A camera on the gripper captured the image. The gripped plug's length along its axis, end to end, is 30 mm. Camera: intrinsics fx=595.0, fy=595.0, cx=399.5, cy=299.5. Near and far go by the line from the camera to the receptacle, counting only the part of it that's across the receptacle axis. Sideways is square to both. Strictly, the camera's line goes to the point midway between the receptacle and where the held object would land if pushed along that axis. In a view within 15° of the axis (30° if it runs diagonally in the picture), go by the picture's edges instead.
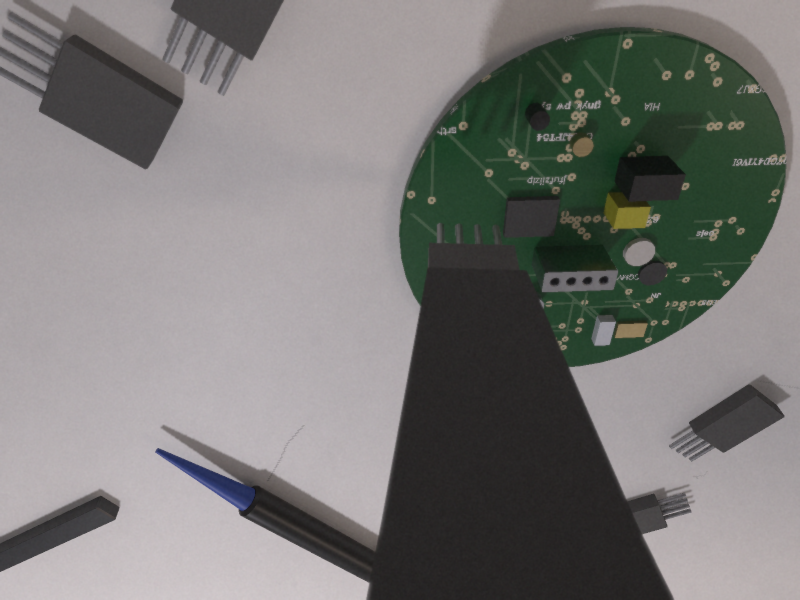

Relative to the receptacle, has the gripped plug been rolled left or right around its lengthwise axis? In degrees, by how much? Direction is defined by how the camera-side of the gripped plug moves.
Right, 1°
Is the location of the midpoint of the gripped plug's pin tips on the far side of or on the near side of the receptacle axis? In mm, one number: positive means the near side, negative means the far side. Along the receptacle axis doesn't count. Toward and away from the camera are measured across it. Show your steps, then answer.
Tip at (468, 226), receptacle at (579, 281)
Gap along the axis ≈ 3.3 mm
Pushed straight in, it lands at (465, 218)
Its miss has a component of 99.6 px to the near side
Scale that way ≈ 3.99 px/mm
Offset = 99.6 / 3.99 = 25.0 mm
So: 25.0
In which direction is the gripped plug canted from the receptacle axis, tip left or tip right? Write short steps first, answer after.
Tip at (468, 226)
10 mm back along its center line: (470, 256)
If it were straight, that would be at (475, 255)
The difference has a component of 4.6 px left
At about 5.69 px/mm, that's 4.6 / 5.69 = 0.8 mm
Its tail end leans asin(0.8 / 10) = 5° that way, so its tip points right
So: Right
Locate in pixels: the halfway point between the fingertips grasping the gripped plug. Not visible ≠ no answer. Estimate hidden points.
(471, 306)
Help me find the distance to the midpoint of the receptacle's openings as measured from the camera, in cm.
13.2 cm
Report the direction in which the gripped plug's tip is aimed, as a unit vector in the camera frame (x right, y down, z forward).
[0.04, -0.62, 0.78]
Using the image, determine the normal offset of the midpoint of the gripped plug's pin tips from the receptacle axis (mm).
30.0 mm
